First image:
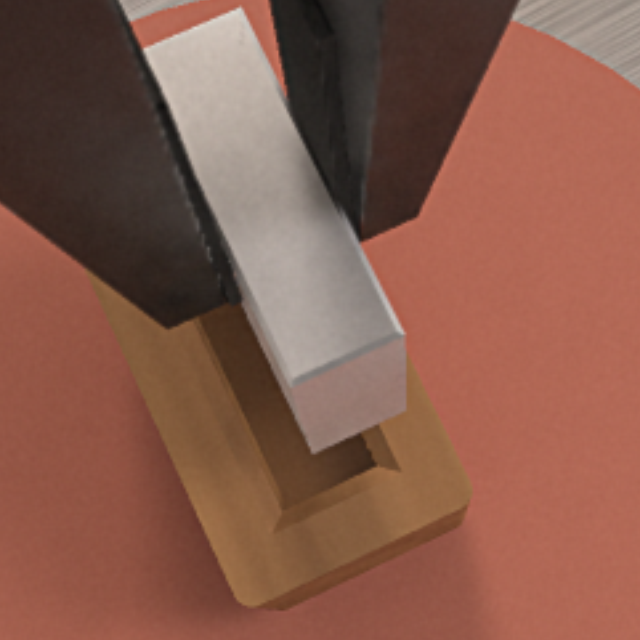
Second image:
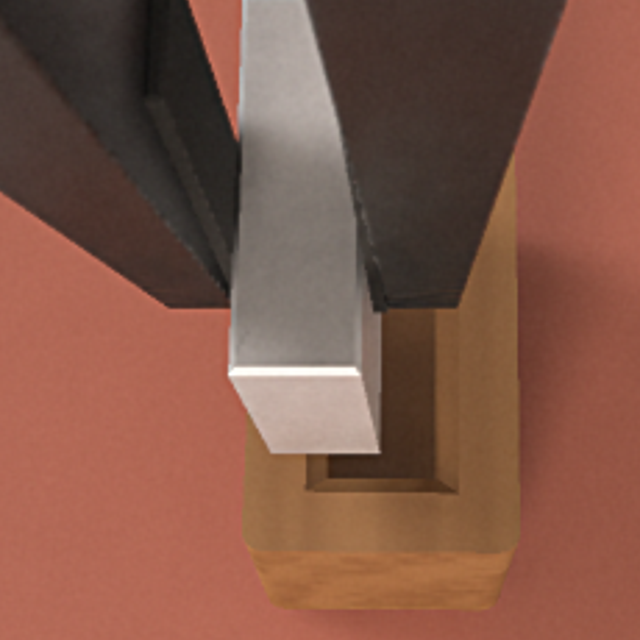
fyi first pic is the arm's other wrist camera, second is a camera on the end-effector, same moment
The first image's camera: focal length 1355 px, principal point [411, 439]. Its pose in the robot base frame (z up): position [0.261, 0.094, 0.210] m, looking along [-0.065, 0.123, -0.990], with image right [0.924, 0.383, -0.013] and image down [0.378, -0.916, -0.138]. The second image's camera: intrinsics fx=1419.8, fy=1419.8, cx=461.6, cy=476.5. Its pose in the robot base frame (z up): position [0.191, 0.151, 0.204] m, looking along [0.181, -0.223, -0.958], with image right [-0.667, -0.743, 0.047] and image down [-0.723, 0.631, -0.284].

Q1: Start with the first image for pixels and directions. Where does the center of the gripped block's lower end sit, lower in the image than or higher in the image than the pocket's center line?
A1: higher
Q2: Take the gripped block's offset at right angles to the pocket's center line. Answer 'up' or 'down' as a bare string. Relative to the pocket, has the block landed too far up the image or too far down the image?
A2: up
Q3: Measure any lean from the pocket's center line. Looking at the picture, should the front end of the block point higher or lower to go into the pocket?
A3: higher
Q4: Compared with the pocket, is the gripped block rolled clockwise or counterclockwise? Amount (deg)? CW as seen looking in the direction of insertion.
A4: 0 degrees
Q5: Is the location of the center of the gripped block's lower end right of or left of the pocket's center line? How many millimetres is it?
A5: 4.0 mm right
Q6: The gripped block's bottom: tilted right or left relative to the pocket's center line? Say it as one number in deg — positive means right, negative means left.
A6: -1
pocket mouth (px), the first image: [262, 347]
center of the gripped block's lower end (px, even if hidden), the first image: [291, 292]
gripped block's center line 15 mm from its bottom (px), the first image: [277, 237]
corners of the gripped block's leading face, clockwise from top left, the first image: [188, 179], [269, 144], [399, 409], [315, 448]
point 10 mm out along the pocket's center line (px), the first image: [250, 326]
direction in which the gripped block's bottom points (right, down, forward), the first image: [0.00, 0.22, 0.98]
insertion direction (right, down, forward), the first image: [0.01, 0.14, 0.99]
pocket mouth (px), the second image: [384, 318]
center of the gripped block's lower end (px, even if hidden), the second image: [329, 291]
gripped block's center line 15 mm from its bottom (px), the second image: [313, 230]
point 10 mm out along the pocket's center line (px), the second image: [384, 277]
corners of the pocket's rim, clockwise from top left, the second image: [334, 172], [439, 175], [438, 473], [326, 472]
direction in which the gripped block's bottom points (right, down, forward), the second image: [0.00, 0.22, 0.98]
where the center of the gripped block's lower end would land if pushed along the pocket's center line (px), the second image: [333, 330]
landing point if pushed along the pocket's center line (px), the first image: [301, 314]
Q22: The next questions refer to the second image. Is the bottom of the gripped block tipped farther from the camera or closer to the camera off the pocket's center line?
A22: farther
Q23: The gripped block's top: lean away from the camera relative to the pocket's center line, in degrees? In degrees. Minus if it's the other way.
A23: -4
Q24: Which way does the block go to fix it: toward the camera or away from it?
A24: Away from the camera, 1.0 mm.
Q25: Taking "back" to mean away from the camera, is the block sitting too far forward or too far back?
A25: too far forward
